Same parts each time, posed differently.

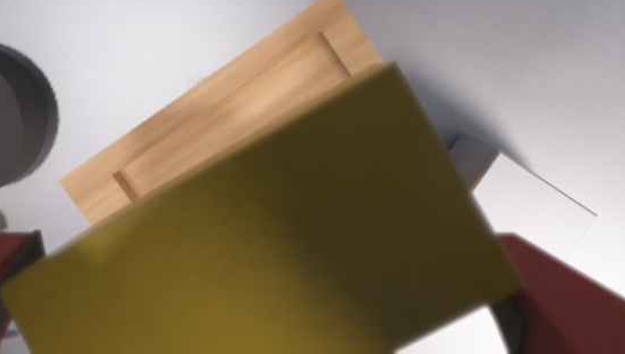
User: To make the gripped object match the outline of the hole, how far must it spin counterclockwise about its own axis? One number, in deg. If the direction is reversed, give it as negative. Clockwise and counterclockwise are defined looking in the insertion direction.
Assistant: 4
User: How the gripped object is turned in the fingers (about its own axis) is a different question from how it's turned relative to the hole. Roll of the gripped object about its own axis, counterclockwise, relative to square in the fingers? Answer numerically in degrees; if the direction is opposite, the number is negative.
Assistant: 30
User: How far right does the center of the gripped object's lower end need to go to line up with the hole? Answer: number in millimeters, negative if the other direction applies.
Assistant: -4.4
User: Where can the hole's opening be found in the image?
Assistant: (256, 162)
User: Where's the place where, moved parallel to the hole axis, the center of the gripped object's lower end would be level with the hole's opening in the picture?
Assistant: (276, 164)
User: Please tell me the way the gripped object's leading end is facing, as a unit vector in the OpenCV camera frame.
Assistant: [0.10, -0.02, 0.99]

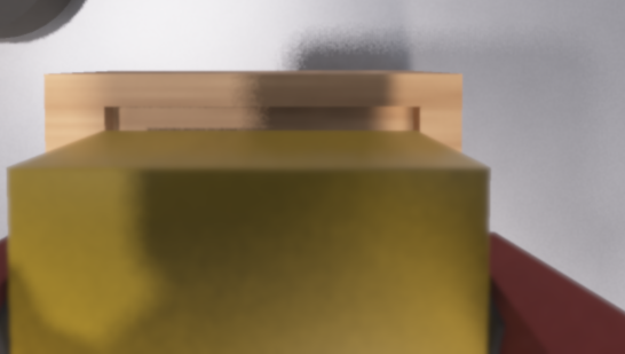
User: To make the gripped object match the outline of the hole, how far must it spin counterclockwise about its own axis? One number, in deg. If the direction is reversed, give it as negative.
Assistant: 0
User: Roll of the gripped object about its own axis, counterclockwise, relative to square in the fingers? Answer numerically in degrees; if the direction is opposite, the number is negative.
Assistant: 0
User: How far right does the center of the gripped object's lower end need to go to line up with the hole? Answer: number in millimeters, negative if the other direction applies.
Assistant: 0.0
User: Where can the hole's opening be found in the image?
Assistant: (262, 195)
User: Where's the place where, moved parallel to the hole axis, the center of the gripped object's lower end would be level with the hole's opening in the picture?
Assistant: (262, 195)
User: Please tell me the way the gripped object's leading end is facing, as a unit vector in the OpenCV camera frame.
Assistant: [0.00, -0.04, 1.00]

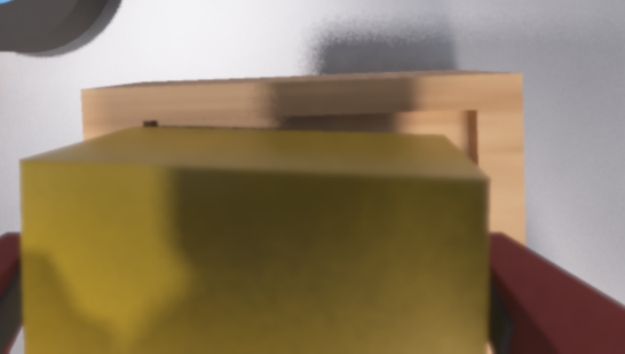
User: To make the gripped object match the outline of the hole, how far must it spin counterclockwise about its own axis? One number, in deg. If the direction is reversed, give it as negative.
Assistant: 2
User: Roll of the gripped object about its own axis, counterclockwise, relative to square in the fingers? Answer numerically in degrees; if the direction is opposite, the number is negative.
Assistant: 0
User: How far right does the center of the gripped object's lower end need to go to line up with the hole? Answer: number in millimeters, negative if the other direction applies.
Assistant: 5.2
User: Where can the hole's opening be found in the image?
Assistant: (310, 209)
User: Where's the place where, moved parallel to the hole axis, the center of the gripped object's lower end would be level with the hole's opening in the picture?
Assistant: (281, 201)
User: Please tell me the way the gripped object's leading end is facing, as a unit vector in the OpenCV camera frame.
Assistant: [0.17, -0.04, 0.98]

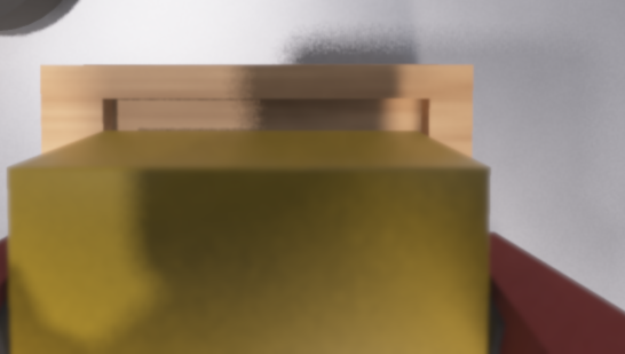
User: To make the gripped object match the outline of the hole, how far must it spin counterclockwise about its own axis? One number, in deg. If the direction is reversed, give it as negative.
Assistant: 0
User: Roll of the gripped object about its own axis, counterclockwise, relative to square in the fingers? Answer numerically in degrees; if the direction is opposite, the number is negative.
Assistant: 0
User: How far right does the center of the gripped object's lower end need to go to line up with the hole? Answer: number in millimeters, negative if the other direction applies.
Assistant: 0.5
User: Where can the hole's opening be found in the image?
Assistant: (266, 190)
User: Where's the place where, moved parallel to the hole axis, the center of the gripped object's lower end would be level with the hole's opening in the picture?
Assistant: (261, 199)
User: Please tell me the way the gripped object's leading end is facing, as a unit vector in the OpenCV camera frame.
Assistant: [0.00, -0.03, 1.00]

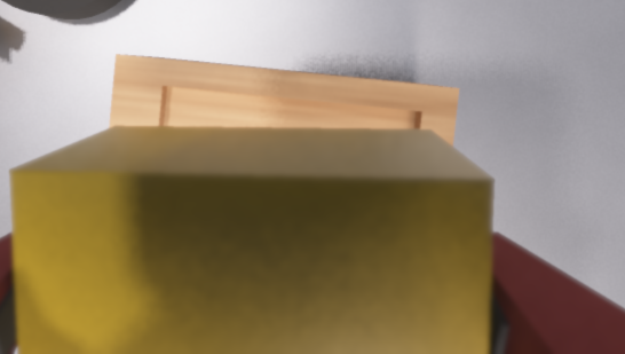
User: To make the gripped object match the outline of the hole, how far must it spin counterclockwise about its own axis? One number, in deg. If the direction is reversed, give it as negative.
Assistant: -6
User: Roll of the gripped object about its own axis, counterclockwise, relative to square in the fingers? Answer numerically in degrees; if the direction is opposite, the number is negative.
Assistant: 0
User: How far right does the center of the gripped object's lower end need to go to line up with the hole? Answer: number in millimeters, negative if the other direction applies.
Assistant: 2.8
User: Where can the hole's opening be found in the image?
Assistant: (285, 171)
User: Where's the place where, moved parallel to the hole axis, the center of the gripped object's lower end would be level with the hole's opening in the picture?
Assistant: (272, 170)
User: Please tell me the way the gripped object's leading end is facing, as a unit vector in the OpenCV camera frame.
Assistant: [0.07, -0.08, 0.99]
